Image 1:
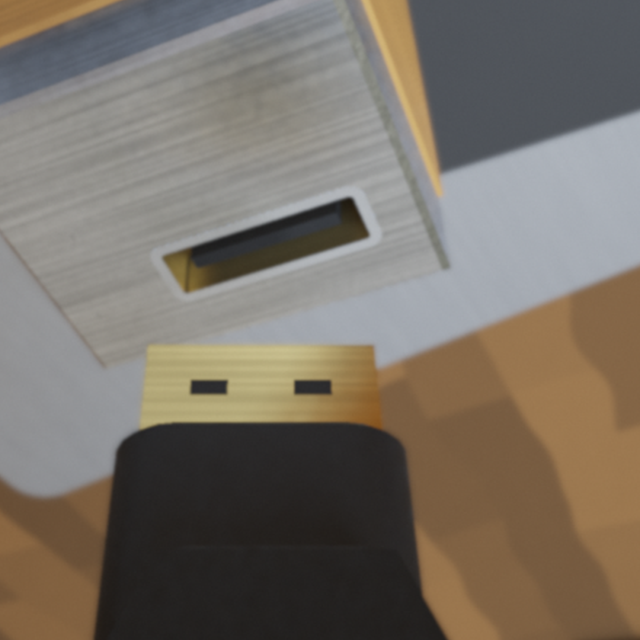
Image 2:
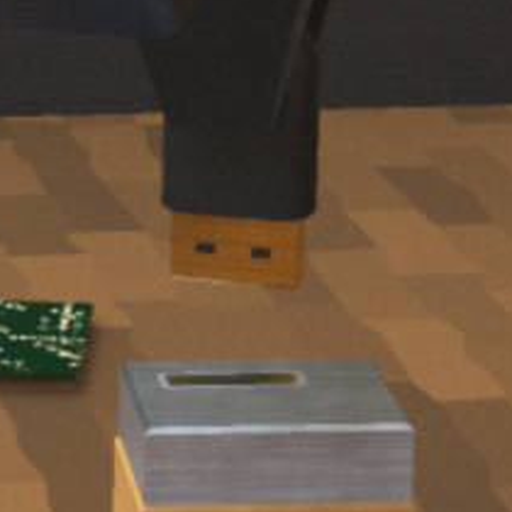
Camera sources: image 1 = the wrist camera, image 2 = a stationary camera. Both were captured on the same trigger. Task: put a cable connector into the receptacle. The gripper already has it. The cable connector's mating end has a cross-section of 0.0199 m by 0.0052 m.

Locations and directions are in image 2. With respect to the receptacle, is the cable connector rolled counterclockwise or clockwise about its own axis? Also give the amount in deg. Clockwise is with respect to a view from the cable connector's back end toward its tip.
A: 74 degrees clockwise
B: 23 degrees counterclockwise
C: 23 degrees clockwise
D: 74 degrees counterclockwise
C
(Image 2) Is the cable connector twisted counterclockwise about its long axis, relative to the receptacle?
No
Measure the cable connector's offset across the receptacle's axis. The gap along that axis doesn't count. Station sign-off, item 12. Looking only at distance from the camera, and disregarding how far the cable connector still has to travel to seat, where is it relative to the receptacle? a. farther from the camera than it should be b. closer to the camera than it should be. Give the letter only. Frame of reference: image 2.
b
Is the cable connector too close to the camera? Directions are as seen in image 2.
Yes.
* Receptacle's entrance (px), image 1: (265, 246)
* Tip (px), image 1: (260, 362)
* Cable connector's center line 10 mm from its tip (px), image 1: (260, 451)
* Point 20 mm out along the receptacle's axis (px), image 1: (265, 398)
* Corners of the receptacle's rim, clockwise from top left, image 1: (159, 255), (352, 194), (371, 237), (185, 294)
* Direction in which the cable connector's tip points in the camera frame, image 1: [0.00, -0.70, 0.71]
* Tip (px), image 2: (236, 279)
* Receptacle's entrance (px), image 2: (232, 379)
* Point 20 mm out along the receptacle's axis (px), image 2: (235, 255)
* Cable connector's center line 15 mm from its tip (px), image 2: (239, 184)
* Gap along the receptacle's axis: 16 mm
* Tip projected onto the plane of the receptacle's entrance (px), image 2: (233, 381)
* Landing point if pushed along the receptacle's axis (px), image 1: (260, 240)
